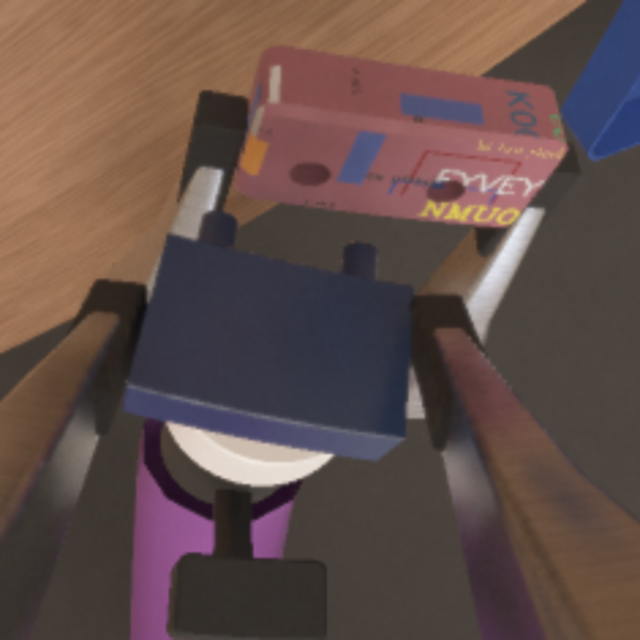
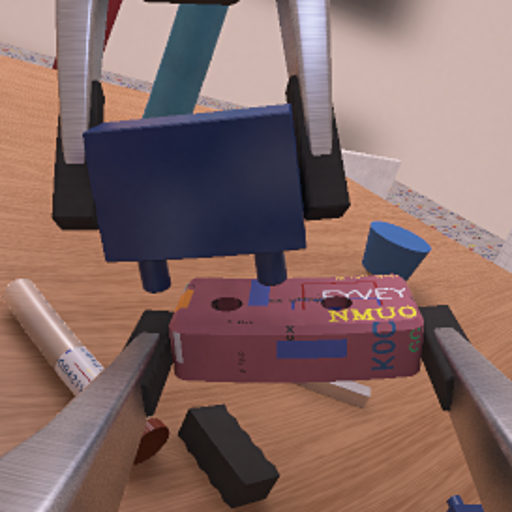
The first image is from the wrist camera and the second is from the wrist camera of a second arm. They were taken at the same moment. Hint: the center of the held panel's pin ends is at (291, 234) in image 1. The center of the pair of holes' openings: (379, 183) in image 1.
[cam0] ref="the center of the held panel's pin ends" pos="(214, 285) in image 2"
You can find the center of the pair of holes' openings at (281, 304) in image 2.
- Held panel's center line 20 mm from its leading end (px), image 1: (276, 324)
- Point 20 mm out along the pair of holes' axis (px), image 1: (383, 271)
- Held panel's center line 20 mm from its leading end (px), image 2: (201, 207)
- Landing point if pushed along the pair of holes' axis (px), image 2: (216, 318)
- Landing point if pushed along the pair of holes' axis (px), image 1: (292, 195)

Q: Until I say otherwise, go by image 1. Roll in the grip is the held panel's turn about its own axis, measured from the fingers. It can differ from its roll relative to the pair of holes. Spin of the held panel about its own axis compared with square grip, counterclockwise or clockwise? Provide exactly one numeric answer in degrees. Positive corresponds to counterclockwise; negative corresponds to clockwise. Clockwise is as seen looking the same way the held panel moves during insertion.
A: -11

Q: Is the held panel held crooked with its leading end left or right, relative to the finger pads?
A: Right

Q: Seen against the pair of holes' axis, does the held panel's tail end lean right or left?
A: Left

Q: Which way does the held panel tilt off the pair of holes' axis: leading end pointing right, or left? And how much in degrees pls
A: 5° right

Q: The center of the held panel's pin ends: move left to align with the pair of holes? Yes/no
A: No

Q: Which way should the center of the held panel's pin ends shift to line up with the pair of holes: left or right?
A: Right

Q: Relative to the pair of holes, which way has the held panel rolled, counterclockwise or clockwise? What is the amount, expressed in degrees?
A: 0°

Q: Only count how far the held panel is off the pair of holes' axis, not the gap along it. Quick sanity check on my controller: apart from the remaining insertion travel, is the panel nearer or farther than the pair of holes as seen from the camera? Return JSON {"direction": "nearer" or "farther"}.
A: {"direction": "farther"}

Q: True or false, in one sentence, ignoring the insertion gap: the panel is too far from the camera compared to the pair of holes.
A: True, it is too far from the camera.

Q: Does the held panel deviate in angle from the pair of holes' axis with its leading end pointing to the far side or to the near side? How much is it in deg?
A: 1° to the far side

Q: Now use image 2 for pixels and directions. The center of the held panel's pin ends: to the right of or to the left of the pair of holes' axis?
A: Left

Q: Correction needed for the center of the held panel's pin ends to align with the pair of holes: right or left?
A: Right
